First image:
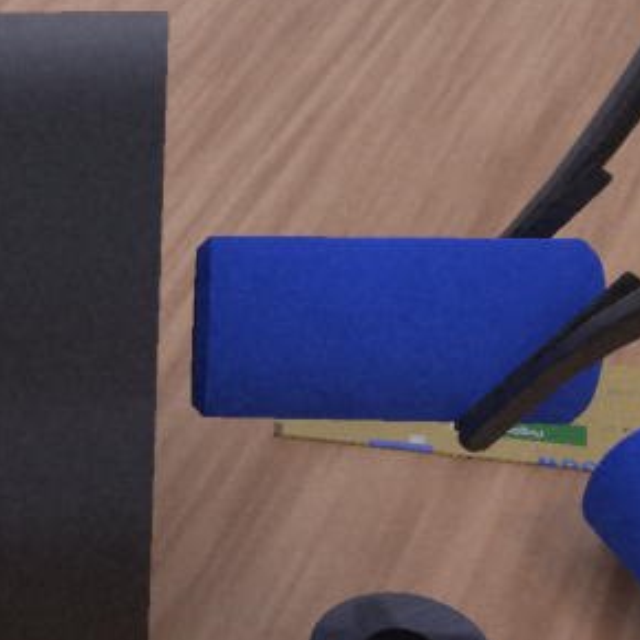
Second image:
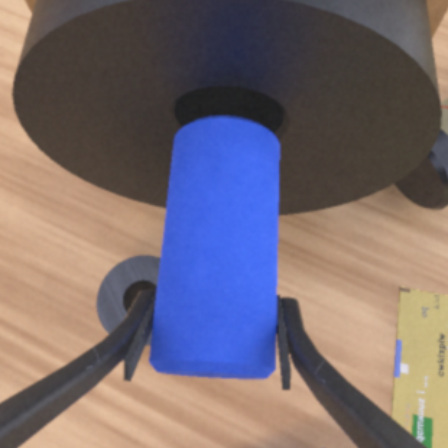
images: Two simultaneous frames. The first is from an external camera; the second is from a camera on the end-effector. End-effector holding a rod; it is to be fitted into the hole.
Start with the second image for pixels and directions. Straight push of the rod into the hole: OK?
Yes. It's lined up and straight, so slide it straight in.
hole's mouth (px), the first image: x=158, y=326
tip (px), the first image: x=194, y=327
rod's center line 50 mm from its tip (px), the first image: x=502, y=331
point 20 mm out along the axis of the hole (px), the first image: x=280, y=328
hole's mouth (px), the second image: x=228, y=122
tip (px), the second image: x=227, y=140
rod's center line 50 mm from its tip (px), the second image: x=215, y=318
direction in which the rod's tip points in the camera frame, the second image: [0.05, -0.92, 0.40]
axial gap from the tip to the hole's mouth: 5.9 mm
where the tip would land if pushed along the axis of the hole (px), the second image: x=228, y=122
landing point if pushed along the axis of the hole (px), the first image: x=158, y=326
